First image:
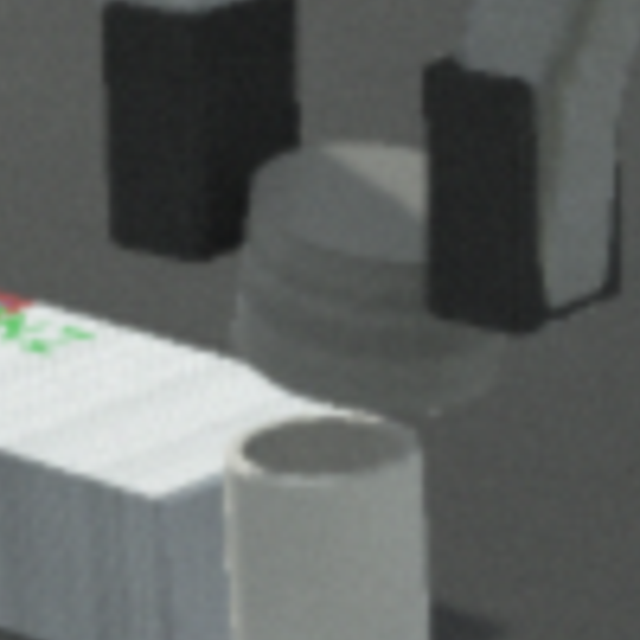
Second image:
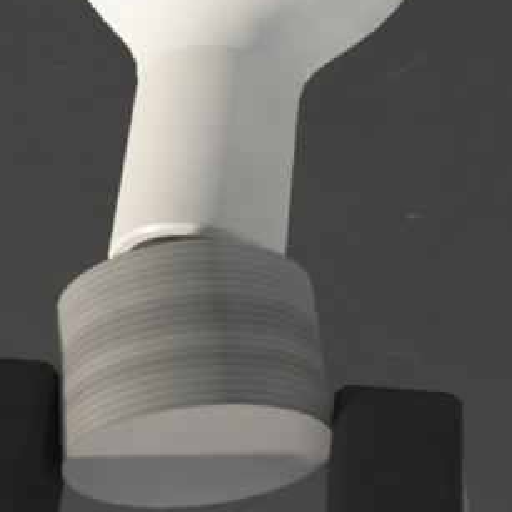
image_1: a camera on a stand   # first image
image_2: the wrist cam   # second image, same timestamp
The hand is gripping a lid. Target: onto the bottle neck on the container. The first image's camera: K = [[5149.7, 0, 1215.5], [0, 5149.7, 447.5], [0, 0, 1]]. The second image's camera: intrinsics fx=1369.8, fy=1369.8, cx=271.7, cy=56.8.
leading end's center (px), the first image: (366, 354)
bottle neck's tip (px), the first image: (321, 445)
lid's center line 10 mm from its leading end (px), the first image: (381, 242)
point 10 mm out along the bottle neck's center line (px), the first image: (315, 327)
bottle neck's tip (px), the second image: (195, 269)
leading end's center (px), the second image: (185, 300)
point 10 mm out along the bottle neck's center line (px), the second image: (182, 376)
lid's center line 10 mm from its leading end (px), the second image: (195, 416)
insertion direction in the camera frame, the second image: [0.08, -0.81, 0.59]
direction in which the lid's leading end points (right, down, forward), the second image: [-0.12, -0.80, 0.59]
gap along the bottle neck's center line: 6 mm
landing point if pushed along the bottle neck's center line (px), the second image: (193, 237)
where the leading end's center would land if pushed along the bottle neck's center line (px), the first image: (369, 423)

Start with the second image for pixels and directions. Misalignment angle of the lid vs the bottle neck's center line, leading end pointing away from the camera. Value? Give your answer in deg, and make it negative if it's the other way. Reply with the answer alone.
2

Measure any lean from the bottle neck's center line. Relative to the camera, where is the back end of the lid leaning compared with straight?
Toward the camera

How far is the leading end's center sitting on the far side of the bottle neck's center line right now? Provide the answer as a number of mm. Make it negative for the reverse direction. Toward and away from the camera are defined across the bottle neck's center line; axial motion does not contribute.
-6

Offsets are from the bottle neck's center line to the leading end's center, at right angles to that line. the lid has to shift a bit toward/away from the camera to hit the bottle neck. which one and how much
away, 6 mm

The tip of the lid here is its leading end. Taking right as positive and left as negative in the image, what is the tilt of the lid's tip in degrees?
-11°

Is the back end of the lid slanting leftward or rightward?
It slants rightward.

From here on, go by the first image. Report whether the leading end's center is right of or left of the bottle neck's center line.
right
